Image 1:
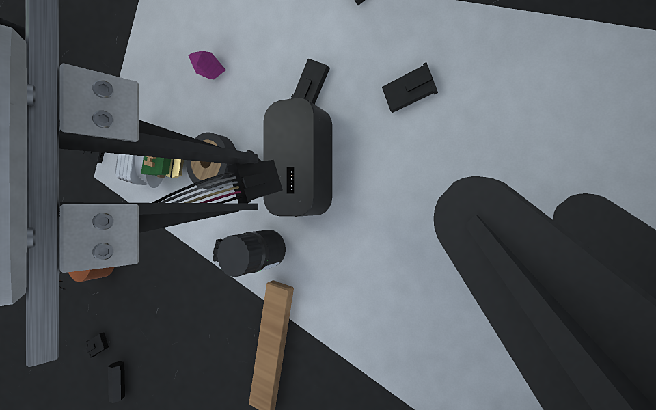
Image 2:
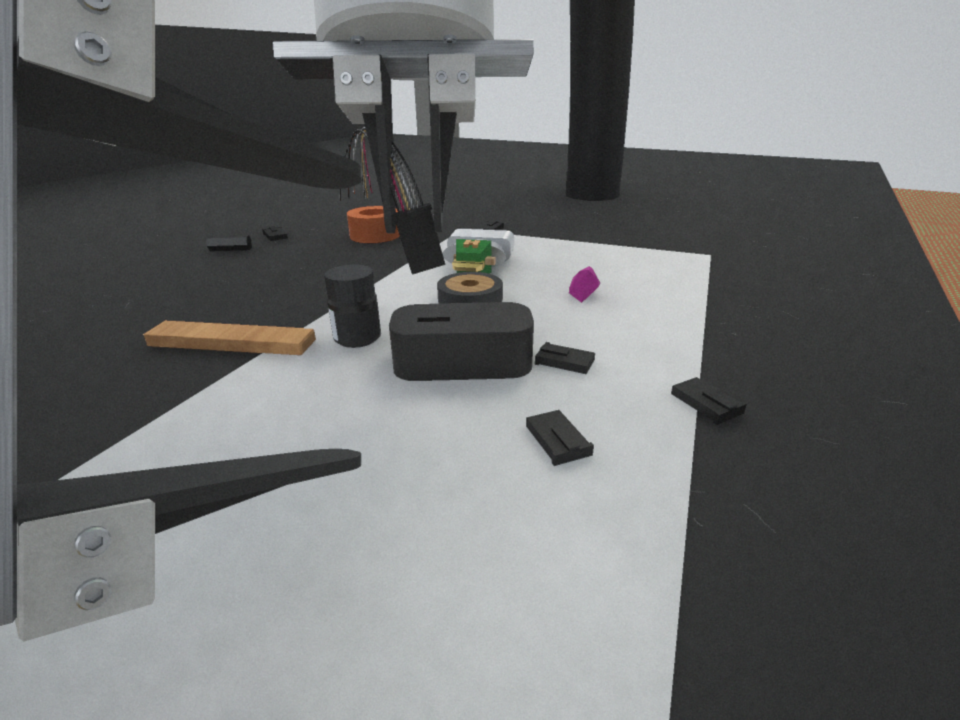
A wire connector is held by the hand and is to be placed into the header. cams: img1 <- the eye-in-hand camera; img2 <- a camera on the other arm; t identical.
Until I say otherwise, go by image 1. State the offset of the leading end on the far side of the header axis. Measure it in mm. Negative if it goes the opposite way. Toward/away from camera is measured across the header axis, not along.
-9
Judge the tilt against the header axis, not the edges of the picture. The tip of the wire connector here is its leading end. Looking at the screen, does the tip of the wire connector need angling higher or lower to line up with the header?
Lower
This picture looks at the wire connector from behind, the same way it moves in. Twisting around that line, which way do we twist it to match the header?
Clockwise.
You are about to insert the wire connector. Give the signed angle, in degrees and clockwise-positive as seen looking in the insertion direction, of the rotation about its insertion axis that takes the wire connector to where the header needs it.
+12°
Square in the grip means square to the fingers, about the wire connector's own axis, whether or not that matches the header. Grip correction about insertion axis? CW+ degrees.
+12°
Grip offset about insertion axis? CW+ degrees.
-12°
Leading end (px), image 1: [274, 176]
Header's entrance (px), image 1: [290, 180]
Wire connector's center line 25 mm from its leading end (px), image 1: [239, 184]
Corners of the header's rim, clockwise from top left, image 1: [286, 167], [294, 166], [294, 193], [286, 193]
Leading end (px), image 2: [428, 268]
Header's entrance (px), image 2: [433, 319]
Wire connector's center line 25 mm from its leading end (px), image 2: [411, 211]
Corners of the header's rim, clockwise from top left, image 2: [417, 317], [450, 316], [450, 321], [416, 322]
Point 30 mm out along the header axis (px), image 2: [430, 258]
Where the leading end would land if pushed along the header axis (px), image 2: [431, 328]
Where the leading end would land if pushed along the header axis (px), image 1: [304, 180]
